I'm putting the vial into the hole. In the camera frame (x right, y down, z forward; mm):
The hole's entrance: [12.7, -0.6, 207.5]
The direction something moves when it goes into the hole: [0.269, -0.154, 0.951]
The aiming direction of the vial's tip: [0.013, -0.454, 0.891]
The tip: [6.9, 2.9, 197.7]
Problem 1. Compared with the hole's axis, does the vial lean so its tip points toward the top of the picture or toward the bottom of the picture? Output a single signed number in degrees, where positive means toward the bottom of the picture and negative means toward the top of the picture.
-17.8
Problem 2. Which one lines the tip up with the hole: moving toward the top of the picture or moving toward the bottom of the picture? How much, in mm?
Up, 1.8 mm
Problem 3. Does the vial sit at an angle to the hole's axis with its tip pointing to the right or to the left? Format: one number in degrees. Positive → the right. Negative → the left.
-14.1
